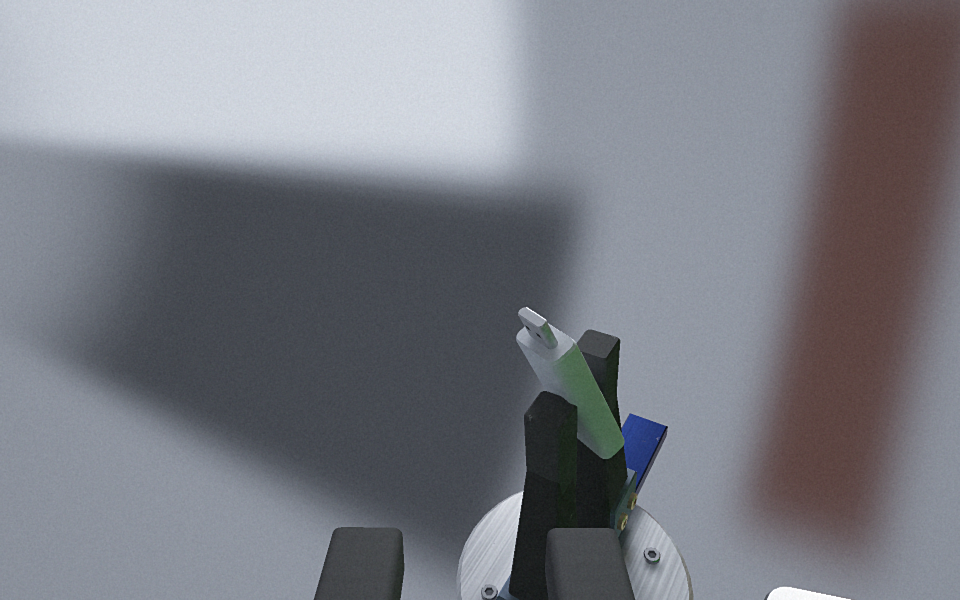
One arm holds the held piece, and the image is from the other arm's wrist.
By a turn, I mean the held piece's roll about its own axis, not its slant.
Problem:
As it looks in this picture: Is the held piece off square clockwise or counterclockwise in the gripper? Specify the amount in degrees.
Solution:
clockwise, 27°
